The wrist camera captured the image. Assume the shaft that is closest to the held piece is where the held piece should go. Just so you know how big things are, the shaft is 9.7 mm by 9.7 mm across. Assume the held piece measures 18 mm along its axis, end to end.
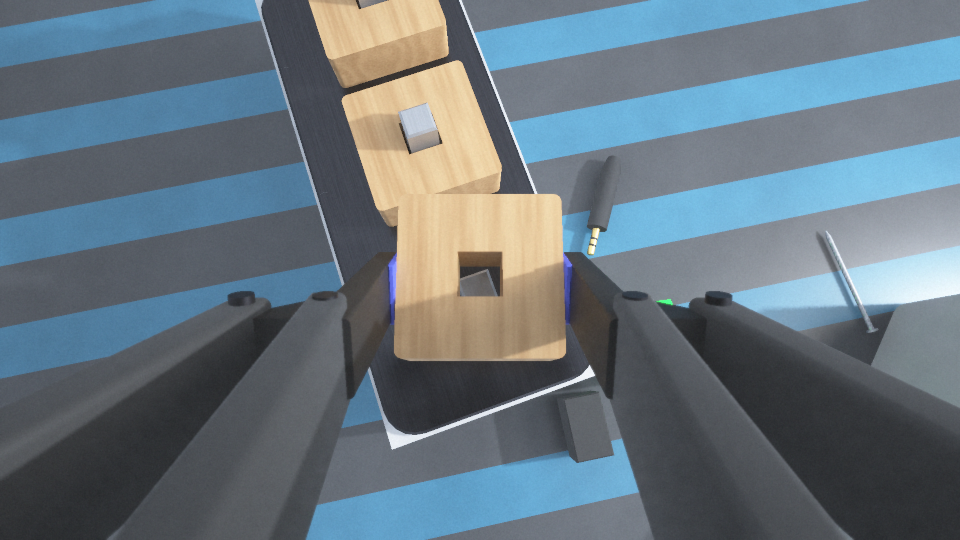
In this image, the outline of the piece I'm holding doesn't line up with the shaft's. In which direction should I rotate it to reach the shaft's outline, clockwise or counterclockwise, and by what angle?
Counterclockwise, 19°.
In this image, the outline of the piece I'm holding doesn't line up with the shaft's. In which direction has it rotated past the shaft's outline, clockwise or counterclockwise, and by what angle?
Clockwise, 19°.
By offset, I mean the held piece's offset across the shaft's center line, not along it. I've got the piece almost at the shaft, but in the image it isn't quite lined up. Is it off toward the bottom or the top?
top
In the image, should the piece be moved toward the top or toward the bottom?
Bottom
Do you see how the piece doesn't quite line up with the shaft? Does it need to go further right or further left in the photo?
It needs to go further left.
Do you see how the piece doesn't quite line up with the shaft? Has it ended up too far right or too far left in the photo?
It's ended up too far right.
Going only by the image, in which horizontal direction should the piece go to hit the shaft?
Leftward
